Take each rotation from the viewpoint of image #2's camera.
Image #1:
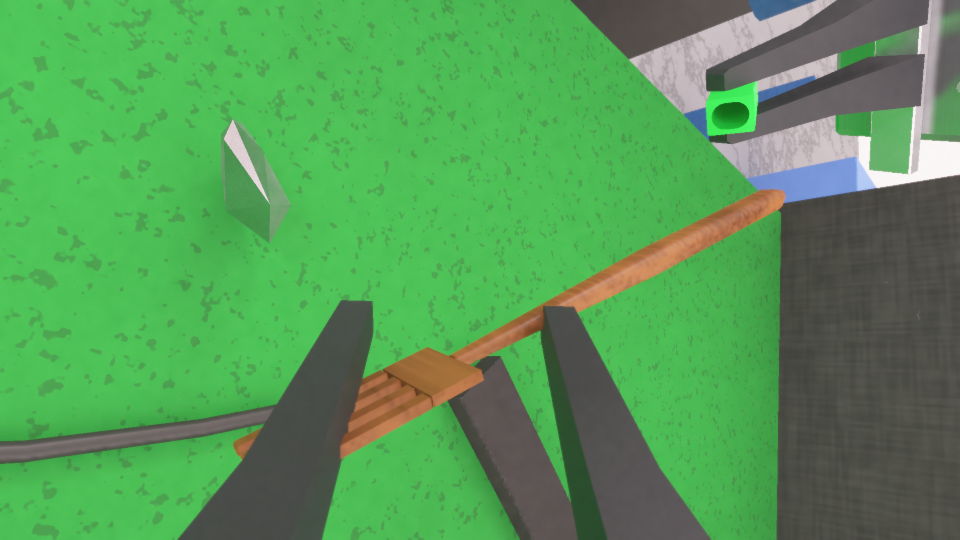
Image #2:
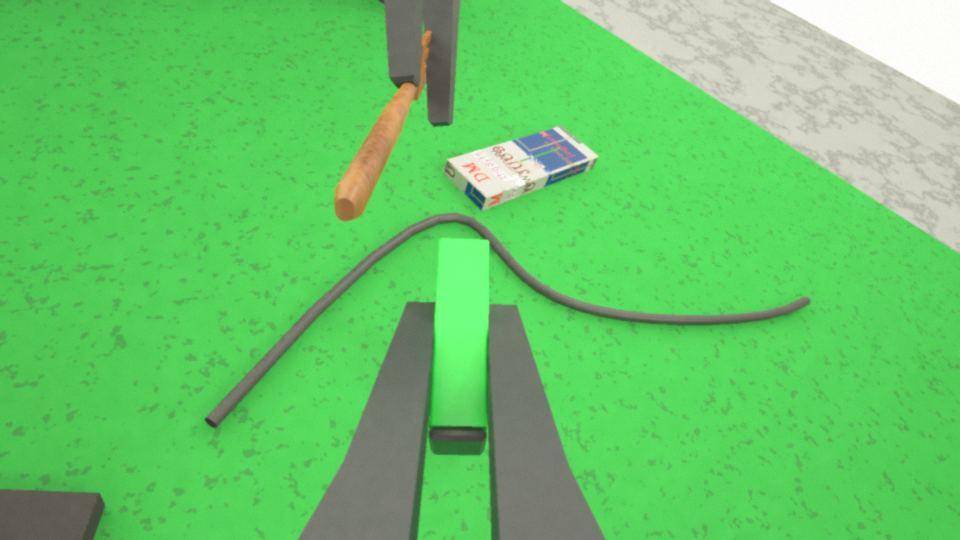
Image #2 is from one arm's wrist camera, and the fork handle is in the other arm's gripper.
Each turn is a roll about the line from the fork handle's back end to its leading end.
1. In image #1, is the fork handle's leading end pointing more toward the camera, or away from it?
Away
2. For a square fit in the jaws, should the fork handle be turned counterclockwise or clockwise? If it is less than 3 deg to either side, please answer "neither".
Counterclockwise
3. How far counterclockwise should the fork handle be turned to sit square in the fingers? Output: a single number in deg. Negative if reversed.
27
